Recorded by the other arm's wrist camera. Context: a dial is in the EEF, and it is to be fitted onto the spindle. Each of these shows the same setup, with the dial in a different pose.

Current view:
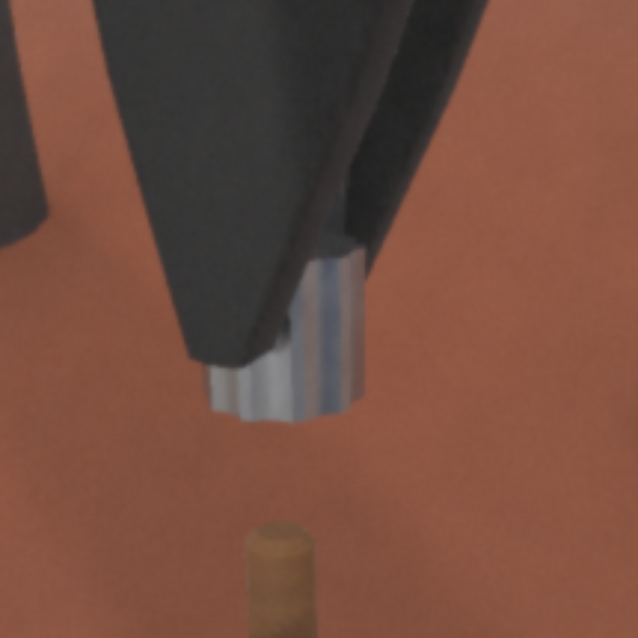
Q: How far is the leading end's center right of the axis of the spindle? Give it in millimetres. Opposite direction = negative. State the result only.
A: +0.8

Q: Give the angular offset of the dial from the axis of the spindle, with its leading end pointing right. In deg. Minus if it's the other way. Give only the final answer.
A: 0

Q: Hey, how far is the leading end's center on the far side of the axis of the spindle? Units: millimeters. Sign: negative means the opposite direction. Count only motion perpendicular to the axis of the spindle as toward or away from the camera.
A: -1.9

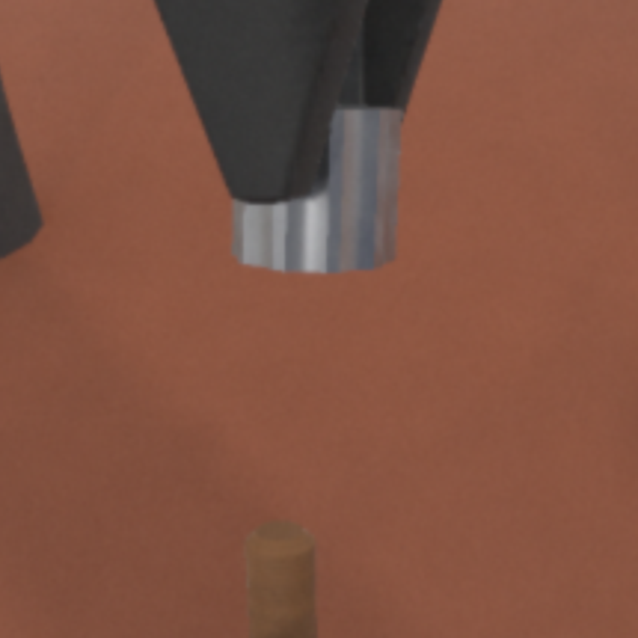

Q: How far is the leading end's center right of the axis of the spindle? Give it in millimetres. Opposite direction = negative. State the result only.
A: +3.8

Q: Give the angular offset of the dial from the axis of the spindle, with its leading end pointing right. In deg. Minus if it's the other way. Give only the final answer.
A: -2

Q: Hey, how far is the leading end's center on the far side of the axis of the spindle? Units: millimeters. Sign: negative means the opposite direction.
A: +0.8

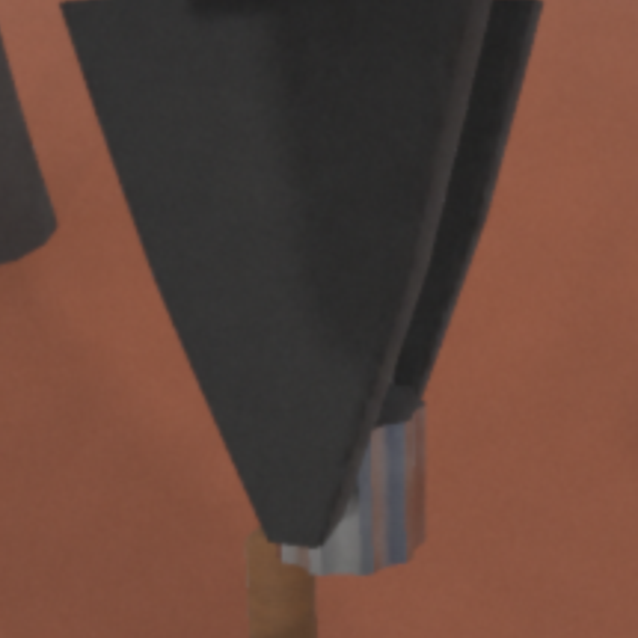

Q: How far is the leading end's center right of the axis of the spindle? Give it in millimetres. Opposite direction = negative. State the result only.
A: +6.9

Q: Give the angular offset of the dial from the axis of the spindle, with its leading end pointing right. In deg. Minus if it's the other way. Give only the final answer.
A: +2

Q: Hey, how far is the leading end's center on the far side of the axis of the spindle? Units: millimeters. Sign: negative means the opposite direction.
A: -3.1

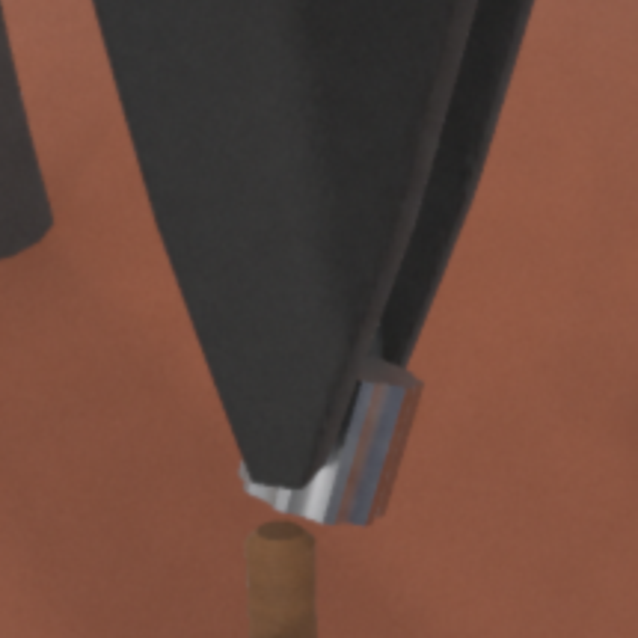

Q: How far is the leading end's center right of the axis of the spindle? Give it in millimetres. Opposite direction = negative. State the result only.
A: +3.4

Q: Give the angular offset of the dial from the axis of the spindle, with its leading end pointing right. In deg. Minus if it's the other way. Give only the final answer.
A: -16

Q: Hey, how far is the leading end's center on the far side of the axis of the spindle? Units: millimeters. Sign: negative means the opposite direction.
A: +0.9

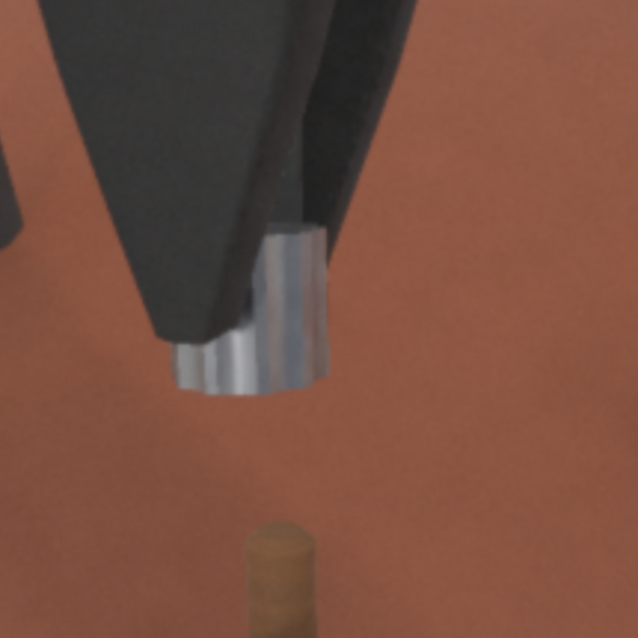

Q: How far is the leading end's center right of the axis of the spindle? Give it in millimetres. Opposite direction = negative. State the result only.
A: -2.5

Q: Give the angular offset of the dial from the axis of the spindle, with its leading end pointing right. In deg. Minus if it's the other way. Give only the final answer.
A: +1

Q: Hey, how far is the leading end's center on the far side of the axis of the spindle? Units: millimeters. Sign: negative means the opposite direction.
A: +1.0

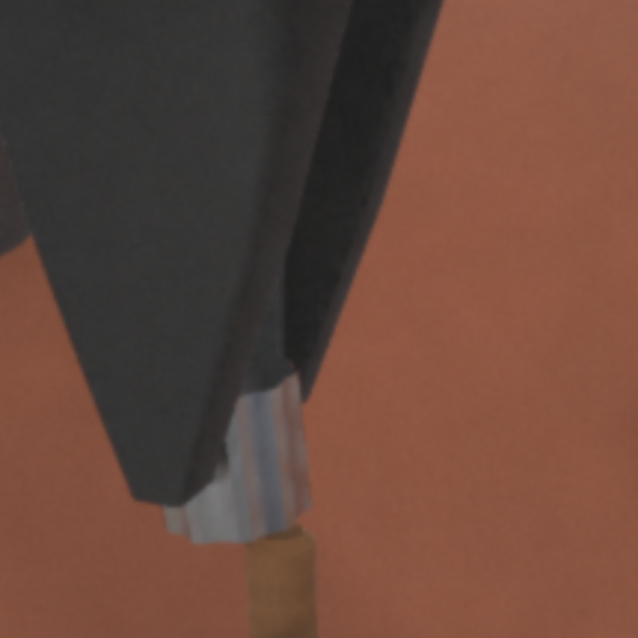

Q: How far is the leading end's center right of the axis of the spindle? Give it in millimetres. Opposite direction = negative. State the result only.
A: -4.4

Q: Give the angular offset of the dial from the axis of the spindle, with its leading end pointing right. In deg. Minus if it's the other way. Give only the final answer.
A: +5
